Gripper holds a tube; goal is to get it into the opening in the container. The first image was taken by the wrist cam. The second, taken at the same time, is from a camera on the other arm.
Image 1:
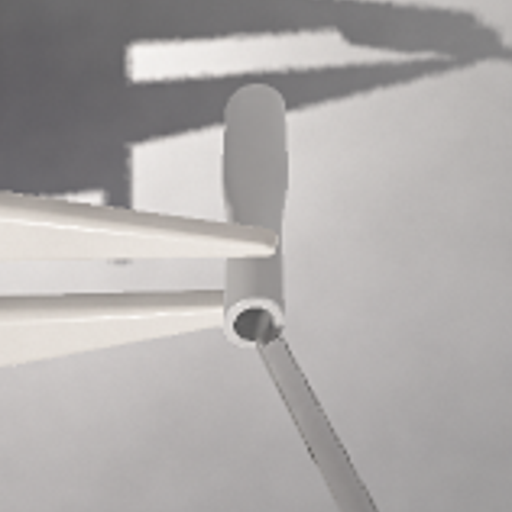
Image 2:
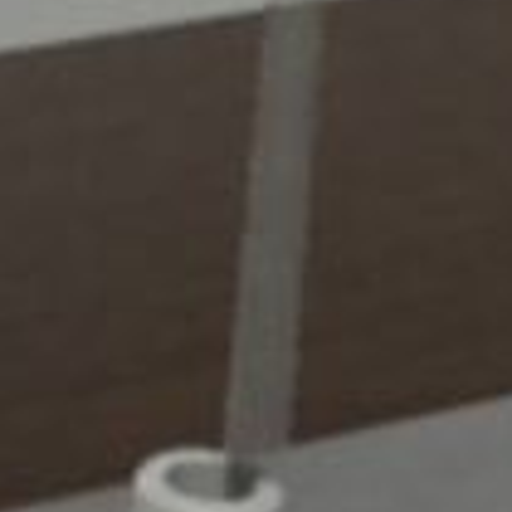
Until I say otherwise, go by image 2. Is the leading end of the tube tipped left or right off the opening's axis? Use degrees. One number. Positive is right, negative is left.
-1
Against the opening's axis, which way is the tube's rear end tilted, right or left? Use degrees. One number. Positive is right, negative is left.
+1
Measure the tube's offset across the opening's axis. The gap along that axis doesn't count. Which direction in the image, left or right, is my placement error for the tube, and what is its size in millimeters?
Right, 3.6 mm
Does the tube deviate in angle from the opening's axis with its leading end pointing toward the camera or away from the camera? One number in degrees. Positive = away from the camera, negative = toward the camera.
-17
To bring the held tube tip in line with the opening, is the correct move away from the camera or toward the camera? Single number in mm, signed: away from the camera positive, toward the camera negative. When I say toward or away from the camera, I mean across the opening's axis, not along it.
-2.6
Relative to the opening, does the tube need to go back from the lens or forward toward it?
Forward toward the lens, 2.6 mm.
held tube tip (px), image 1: (268, 339)
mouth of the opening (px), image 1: (254, 324)
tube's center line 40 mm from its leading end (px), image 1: (340, 477)
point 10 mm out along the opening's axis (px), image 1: (253, 357)
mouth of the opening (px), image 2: (209, 481)
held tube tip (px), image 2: (253, 460)
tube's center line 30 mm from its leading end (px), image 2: (289, 75)
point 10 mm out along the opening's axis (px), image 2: (221, 344)
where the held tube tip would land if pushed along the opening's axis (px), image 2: (252, 473)
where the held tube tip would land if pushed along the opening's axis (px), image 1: (268, 336)
